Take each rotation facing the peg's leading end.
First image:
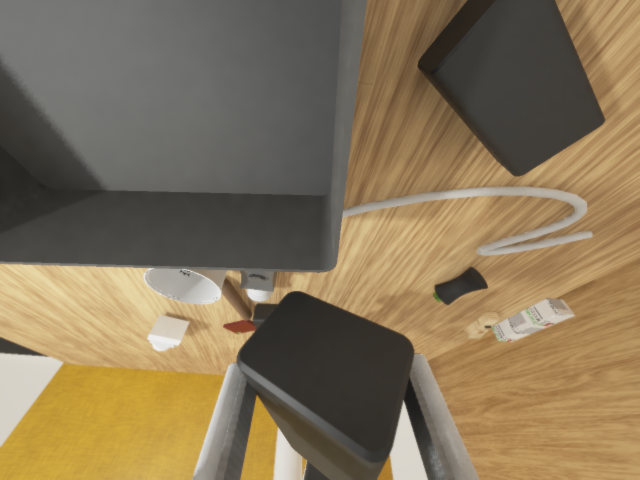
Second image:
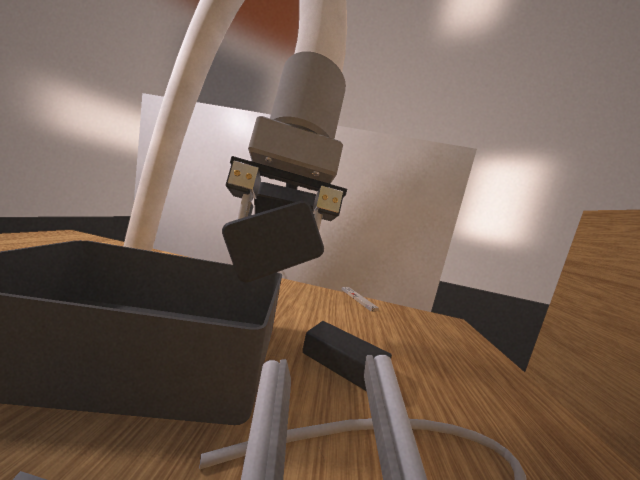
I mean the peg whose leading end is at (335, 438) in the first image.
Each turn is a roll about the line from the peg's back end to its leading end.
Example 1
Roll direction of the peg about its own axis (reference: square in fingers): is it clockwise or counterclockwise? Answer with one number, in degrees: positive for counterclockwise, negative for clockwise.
32

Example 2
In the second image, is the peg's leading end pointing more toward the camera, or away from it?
toward

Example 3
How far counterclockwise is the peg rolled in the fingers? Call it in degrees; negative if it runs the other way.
32
